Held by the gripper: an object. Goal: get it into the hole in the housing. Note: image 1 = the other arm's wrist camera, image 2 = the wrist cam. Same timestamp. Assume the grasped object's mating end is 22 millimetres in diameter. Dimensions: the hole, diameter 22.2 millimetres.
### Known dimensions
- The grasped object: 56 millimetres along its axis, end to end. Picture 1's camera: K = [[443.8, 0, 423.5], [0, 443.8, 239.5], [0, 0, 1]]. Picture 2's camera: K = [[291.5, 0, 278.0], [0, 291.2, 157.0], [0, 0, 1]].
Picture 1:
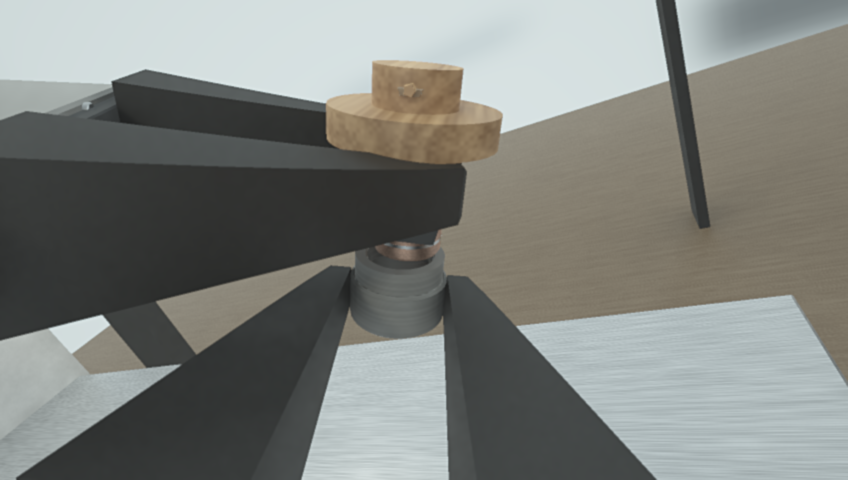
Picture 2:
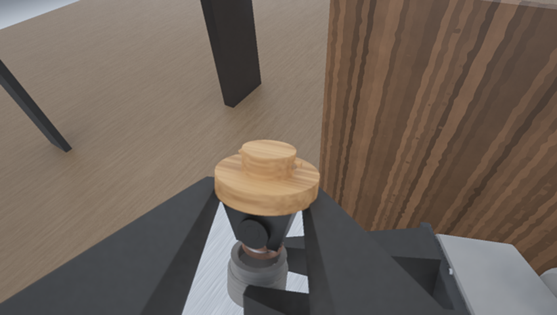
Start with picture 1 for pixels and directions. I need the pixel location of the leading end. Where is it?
[406, 246]

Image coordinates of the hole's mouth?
[400, 252]

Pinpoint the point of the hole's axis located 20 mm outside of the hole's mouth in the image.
[403, 196]

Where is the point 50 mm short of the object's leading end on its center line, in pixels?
[416, 88]

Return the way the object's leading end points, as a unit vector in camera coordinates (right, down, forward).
[-0.07, 0.90, 0.43]

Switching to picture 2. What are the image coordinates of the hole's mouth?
[259, 252]

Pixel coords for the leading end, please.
[262, 246]

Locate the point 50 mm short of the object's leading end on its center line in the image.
[268, 160]

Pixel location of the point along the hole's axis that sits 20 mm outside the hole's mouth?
[261, 221]

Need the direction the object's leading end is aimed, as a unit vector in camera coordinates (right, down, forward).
[-0.08, 0.93, 0.36]

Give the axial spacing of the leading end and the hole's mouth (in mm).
3.1 mm

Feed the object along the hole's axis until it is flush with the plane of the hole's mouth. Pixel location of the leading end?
[262, 250]

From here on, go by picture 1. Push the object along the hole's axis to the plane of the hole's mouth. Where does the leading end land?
[406, 254]

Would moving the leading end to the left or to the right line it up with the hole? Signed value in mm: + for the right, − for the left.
-2.0

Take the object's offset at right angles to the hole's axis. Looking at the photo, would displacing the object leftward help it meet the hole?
Yes

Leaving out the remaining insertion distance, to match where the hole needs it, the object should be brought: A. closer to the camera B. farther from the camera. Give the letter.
B

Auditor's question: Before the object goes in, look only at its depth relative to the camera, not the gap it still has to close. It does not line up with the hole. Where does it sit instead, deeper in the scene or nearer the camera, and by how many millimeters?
Nearer the camera, 1.2 mm

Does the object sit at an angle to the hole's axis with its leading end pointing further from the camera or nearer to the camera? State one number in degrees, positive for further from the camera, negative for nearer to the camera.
0

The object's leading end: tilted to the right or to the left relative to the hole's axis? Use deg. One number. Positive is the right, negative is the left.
0

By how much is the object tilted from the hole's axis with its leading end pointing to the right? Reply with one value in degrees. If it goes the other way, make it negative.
0
